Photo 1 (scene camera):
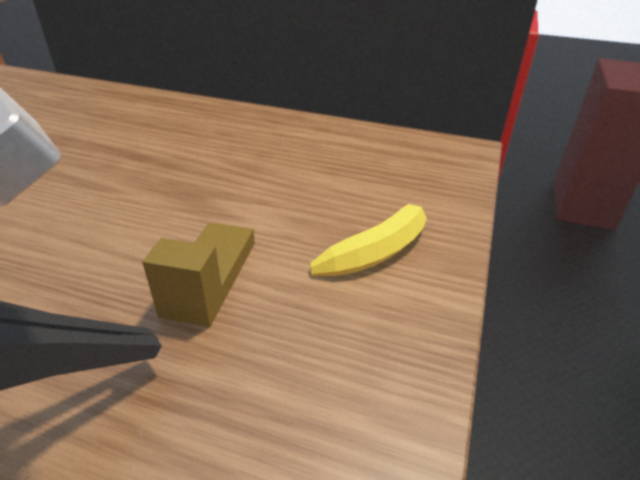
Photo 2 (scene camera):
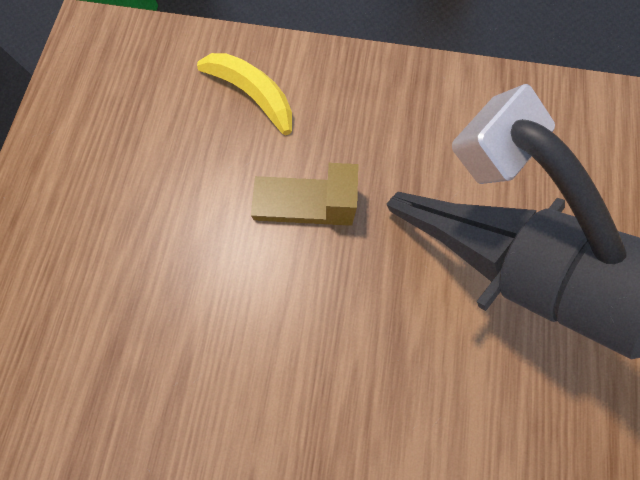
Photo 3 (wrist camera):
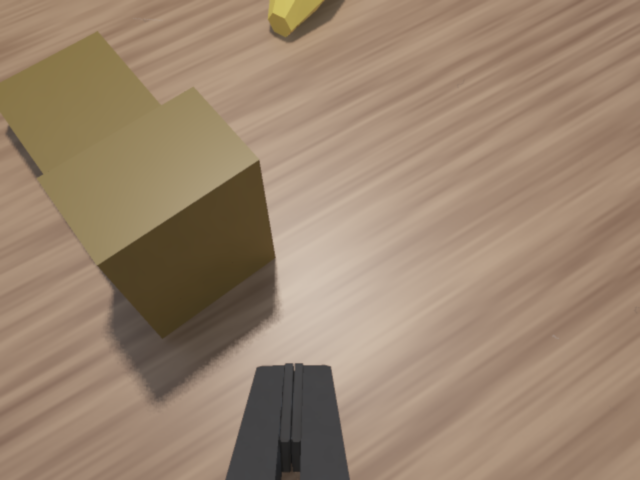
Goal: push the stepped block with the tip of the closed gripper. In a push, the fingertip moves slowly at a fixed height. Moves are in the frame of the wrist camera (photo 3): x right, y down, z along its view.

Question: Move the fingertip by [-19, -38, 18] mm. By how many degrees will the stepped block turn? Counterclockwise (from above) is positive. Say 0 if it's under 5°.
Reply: 6
